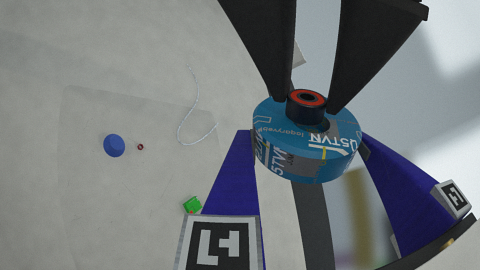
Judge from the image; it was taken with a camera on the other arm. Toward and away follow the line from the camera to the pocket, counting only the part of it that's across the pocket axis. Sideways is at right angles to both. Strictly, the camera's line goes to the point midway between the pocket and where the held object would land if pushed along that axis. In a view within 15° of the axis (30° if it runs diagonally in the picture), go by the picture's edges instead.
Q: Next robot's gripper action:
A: Shift the held ball bearing 4.2 mm right and 1.7 mm to the near side. Then push it straight in.
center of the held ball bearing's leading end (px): (304, 114)
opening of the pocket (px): (311, 120)
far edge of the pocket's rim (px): (312, 111)
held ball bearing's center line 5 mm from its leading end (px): (305, 105)
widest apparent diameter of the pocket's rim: 39 px
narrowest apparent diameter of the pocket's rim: 21 px
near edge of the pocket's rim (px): (309, 132)
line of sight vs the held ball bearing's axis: 61 degrees
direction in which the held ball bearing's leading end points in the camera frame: [0.02, 0.79, 0.61]
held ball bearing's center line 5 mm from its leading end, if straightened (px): (305, 105)
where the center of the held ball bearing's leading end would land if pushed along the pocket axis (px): (303, 117)
